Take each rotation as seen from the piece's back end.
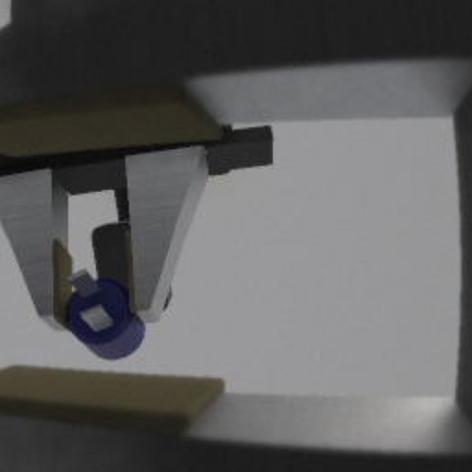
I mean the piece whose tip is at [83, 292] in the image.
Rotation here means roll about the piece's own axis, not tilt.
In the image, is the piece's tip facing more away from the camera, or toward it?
toward
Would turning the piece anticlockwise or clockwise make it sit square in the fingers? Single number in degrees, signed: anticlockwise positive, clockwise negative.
18
